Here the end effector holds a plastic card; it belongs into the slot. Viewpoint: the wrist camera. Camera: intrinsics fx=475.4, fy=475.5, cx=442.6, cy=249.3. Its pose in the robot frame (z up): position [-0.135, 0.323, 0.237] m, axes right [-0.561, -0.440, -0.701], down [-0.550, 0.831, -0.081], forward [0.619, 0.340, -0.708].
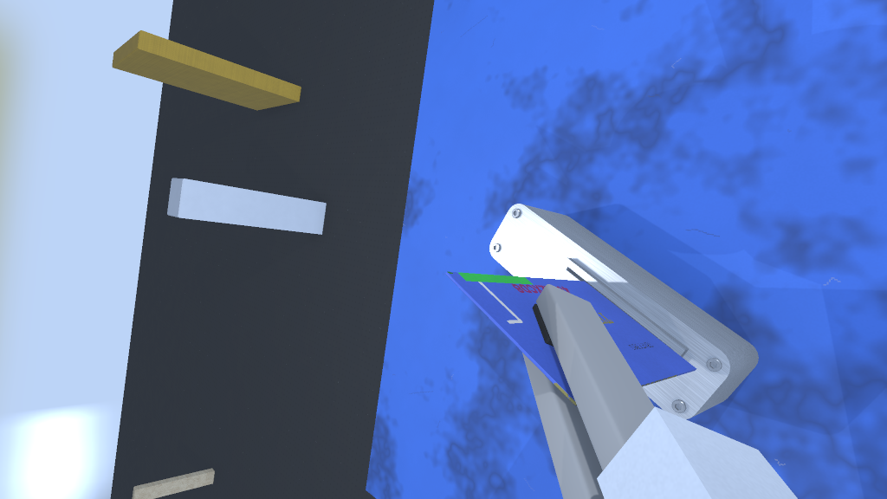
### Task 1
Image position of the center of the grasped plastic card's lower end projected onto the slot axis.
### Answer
(614, 306)
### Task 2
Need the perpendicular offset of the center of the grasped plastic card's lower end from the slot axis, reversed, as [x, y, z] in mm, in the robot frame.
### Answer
[10.2, 0.3, 0.0]
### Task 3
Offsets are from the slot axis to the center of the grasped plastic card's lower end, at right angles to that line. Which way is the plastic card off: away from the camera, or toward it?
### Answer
toward
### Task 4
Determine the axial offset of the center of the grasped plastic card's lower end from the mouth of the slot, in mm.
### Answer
0 mm
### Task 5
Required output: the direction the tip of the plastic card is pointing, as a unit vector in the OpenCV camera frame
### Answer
[0.70, 0.08, 0.71]
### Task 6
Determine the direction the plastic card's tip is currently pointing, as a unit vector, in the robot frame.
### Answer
[0.00, 0.00, -1.00]
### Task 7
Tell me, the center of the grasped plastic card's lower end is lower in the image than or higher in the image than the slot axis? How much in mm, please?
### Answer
Lower, 6 mm
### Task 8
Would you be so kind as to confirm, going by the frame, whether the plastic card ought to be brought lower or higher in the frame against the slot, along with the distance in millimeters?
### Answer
Higher, 6 mm
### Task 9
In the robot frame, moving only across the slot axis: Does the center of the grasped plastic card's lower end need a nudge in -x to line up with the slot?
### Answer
No
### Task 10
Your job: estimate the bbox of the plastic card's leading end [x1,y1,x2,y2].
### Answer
[586, 283, 693, 367]
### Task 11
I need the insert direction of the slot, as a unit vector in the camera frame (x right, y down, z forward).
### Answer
[0.70, 0.08, 0.71]
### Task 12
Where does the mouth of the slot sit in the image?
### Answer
(614, 306)
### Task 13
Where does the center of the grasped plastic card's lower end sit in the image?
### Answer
(635, 321)
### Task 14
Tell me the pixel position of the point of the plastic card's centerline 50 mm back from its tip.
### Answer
(570, 326)
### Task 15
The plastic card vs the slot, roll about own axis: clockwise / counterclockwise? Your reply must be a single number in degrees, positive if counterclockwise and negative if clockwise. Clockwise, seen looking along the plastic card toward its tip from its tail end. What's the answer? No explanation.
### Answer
0
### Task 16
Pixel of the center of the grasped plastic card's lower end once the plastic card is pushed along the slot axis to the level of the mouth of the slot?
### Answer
(635, 321)
